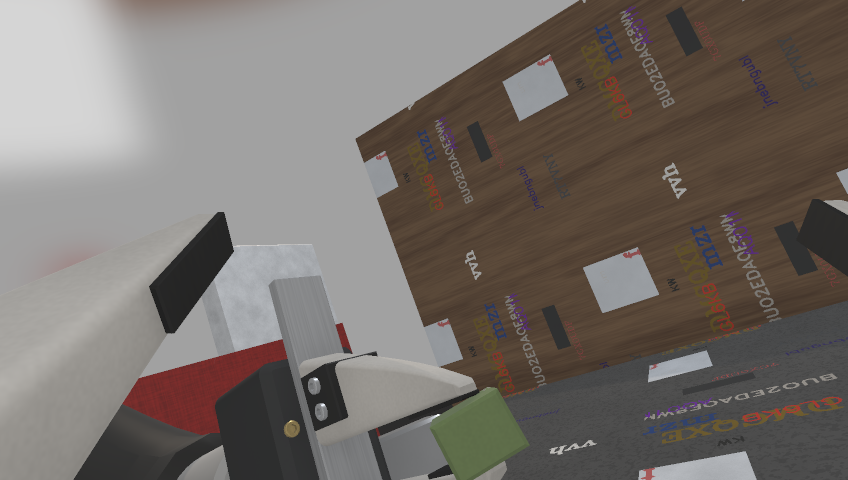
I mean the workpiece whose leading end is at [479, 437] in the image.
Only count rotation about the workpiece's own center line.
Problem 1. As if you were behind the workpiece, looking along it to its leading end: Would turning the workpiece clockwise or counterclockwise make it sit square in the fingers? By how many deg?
counterclockwise, 9 degrees
